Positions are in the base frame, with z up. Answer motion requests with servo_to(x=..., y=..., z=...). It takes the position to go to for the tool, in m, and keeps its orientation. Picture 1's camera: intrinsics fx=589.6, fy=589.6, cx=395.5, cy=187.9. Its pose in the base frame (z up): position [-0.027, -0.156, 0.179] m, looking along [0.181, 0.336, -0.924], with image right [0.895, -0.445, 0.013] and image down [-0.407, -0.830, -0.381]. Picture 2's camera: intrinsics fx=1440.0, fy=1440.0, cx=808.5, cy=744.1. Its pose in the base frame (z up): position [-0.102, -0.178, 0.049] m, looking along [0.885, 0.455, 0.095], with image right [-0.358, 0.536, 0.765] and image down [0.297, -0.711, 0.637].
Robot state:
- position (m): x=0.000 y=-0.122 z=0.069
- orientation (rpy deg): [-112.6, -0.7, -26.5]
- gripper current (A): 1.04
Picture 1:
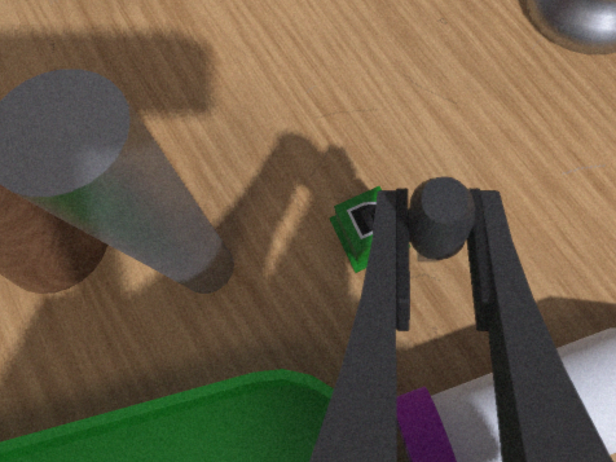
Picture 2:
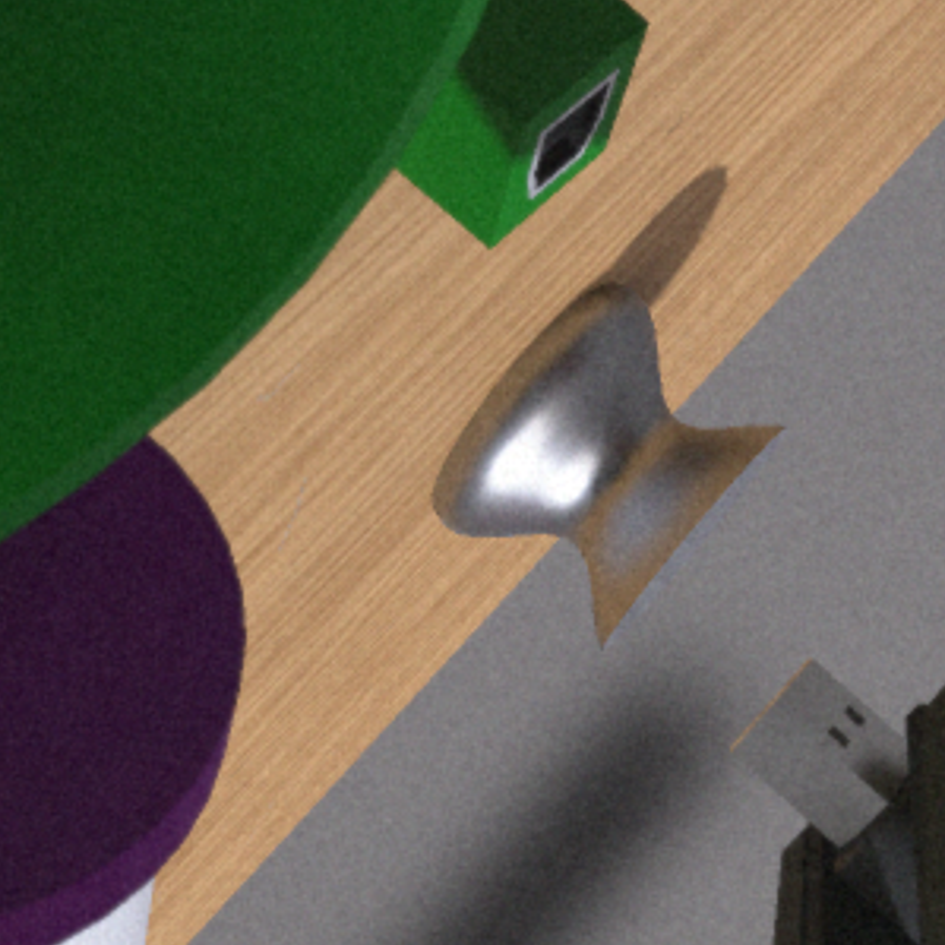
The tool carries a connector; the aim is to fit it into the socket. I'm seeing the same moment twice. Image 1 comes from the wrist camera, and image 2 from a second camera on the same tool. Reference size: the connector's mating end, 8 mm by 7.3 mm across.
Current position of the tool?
x=0.000 y=-0.122 z=0.069
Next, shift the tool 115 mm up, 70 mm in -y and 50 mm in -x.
servo_to(x=-0.050, y=-0.192, z=0.184)
